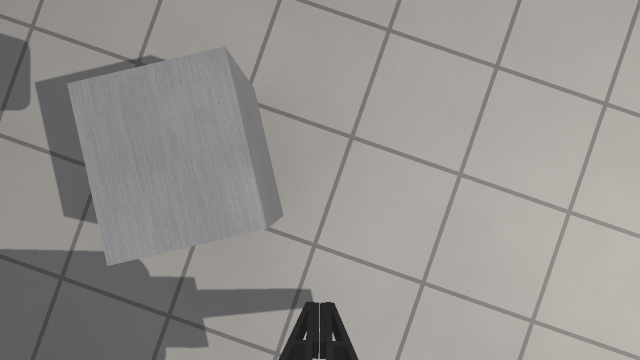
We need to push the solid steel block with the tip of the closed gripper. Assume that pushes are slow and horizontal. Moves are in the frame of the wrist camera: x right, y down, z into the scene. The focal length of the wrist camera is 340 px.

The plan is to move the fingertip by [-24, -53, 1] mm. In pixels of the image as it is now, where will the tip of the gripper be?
[255, 169]

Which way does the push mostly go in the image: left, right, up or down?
up

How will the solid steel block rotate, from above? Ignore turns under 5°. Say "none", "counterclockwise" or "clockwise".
counterclockwise
